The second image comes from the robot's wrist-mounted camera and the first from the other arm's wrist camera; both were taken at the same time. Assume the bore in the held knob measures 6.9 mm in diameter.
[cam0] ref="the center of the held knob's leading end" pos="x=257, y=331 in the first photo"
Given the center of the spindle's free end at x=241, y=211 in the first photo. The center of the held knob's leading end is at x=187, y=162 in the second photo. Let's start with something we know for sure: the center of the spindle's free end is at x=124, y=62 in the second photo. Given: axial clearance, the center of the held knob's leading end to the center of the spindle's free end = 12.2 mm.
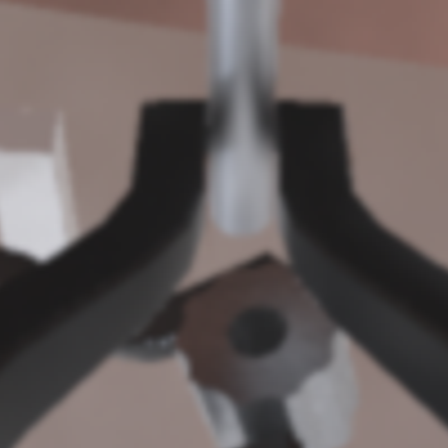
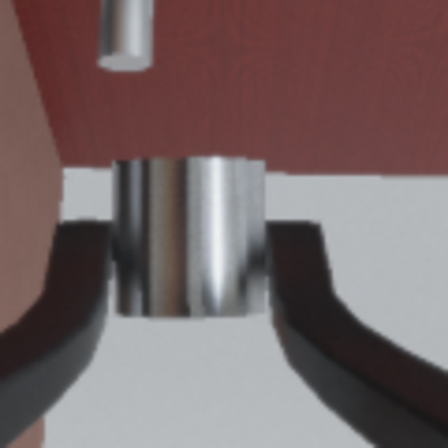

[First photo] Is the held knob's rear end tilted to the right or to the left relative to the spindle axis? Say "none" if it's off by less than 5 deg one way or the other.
Right
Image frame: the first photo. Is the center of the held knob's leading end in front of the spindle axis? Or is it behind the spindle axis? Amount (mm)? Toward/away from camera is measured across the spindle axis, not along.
In front, 7.7 mm
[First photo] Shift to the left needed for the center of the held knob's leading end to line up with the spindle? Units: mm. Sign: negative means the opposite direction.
1.9
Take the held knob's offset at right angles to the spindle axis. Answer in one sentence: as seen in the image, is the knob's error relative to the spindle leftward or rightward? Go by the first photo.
Its error is rightward.
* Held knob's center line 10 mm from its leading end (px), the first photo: x=271, y=375
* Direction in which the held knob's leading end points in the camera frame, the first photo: [-0.13, -0.74, -0.66]
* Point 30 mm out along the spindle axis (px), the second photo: x=121, y=307
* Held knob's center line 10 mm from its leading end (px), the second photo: x=188, y=245
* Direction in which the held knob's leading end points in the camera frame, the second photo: [-0.02, -0.99, 0.17]
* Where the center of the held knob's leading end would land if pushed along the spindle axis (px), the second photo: x=187, y=67
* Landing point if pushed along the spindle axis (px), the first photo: x=258, y=271
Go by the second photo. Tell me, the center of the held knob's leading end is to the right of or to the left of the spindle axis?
Right
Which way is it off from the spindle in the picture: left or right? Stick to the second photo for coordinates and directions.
Right
